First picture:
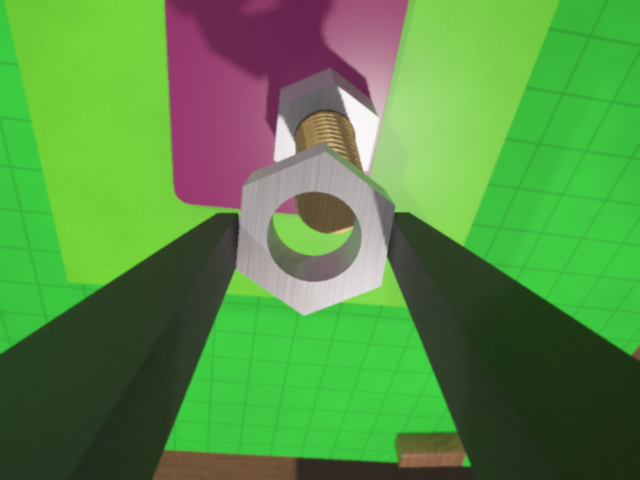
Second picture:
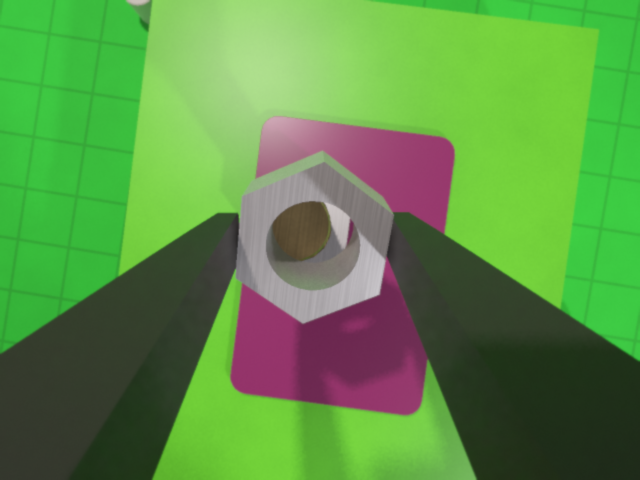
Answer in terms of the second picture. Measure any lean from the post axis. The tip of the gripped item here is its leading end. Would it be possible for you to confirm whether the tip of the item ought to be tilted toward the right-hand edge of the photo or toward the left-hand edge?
It ought to be tilted toward the right-hand edge.

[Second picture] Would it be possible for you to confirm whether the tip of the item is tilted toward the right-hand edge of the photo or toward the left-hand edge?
It is tilted toward the left-hand edge.

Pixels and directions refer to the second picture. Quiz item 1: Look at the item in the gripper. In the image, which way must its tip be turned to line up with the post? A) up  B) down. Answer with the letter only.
B

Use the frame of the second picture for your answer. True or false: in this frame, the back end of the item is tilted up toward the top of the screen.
False

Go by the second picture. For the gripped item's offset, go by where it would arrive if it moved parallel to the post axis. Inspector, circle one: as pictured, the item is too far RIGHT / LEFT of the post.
Right

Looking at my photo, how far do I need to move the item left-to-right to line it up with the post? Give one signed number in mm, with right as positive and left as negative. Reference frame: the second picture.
-5 mm
